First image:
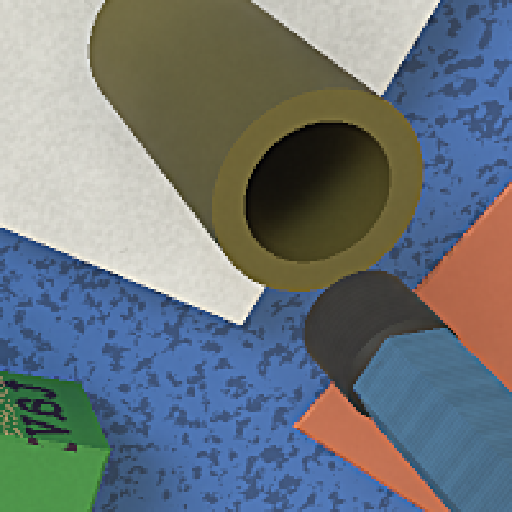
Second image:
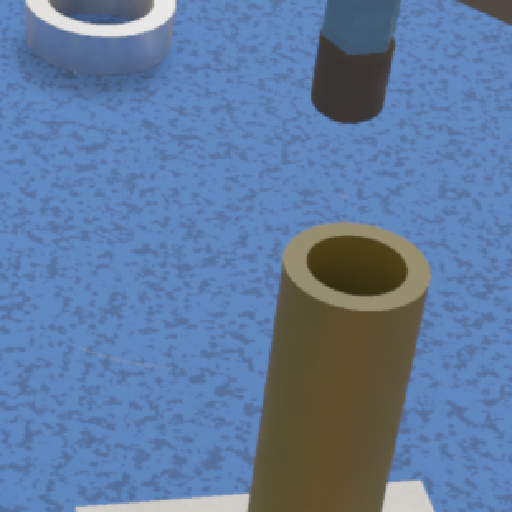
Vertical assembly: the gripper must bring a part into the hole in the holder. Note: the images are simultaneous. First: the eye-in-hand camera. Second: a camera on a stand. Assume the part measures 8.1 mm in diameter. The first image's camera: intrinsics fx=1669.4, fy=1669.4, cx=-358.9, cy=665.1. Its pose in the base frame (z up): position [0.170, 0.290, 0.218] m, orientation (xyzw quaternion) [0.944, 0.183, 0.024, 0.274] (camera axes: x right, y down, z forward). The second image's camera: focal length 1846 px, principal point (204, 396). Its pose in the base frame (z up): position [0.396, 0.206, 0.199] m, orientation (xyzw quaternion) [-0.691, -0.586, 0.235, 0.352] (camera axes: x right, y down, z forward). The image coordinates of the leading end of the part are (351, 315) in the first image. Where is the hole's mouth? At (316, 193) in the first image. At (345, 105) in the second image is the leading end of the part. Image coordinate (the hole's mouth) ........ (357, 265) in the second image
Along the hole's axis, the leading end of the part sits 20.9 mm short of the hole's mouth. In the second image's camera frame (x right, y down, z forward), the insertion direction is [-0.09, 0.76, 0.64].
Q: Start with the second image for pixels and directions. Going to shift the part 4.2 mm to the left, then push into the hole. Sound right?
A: Not yet. That move goes the wrong way. Swing the part's back end 9° further from the camera, pivoting on its leading end. Shift the part 4.2 mm to the right. Then push it straight in.
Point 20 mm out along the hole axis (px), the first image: (394, 269)
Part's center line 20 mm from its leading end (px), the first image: (476, 447)
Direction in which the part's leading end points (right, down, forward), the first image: [-0.07, -0.60, 0.79]
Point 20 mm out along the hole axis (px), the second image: (382, 118)
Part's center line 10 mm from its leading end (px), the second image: (358, 32)
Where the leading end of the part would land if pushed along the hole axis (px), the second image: (321, 260)
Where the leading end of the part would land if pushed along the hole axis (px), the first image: (277, 230)

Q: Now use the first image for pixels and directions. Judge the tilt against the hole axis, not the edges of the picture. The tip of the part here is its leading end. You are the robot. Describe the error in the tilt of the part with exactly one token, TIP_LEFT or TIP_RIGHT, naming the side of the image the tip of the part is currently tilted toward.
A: TIP_LEFT
